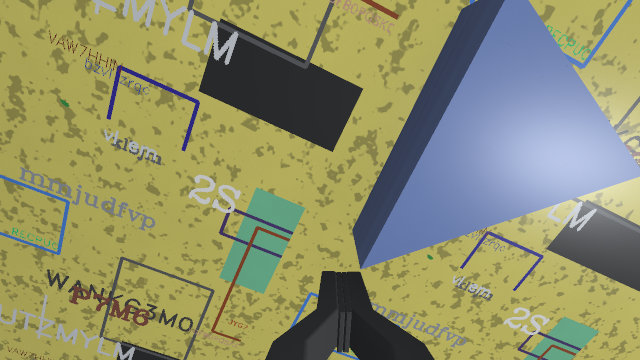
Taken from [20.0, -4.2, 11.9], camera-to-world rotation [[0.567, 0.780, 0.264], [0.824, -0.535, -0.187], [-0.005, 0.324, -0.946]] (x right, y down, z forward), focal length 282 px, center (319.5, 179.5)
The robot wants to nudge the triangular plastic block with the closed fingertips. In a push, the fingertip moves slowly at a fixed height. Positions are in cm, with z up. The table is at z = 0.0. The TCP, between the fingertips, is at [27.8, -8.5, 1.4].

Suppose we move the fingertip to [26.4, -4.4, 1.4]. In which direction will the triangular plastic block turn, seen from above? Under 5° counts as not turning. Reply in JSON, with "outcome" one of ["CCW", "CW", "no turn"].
{"outcome": "CW"}

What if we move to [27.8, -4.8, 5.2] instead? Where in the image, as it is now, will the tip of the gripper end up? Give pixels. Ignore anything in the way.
[451, 320]
